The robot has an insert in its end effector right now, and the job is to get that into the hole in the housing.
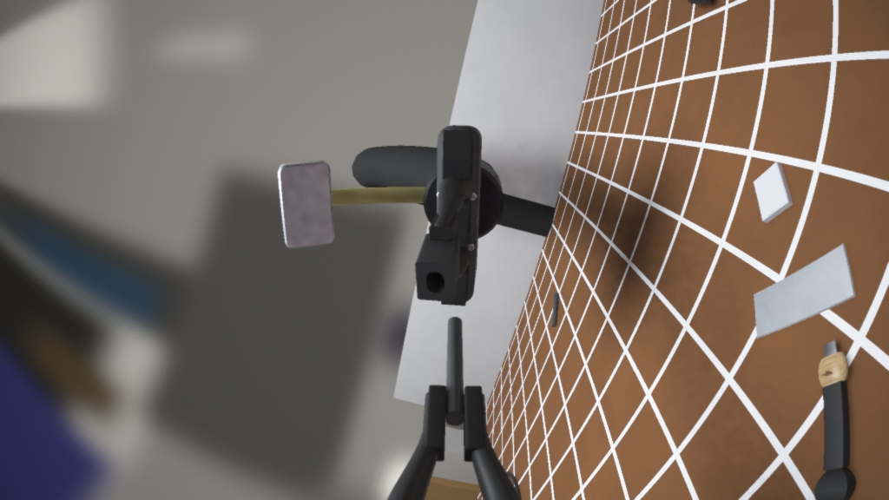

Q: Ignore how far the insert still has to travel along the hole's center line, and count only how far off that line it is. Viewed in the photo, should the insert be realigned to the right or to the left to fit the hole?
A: Left

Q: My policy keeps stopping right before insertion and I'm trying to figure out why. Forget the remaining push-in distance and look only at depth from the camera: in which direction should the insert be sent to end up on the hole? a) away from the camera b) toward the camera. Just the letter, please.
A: b

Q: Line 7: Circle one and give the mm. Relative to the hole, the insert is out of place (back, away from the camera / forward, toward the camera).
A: Back, away from the camera, 19.6 mm

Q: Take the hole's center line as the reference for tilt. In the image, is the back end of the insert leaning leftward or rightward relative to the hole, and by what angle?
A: Rightward, 5.9°

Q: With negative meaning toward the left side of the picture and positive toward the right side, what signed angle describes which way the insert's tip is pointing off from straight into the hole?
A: -5.9°
